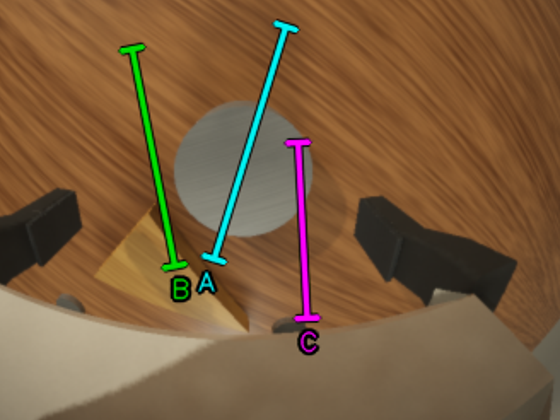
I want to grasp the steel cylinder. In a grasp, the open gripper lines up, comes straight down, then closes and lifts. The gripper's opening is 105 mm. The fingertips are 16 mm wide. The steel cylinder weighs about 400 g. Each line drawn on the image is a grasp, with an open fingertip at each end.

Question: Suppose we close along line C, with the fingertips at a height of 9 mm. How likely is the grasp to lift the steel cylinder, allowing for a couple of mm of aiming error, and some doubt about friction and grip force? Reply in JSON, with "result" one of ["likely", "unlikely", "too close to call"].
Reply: {"result": "unlikely"}
